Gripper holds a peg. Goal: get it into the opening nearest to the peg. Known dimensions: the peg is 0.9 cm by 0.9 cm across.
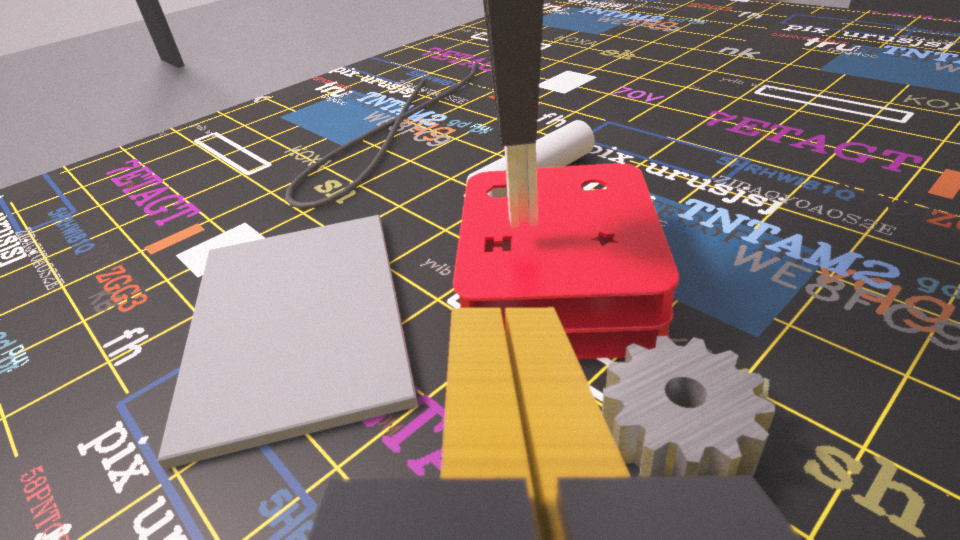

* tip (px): (523, 219)
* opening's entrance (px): (498, 243)
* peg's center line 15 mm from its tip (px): (521, 179)
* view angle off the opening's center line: 55 degrees
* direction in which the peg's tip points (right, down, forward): [0.09, 0.79, 0.61]
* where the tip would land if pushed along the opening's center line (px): (524, 243)
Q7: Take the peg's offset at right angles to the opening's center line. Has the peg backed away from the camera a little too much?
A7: No
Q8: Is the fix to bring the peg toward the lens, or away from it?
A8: Away from the lens, 1.1 mm.
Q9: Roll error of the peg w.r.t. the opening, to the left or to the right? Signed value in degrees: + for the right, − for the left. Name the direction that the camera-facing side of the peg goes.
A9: 6
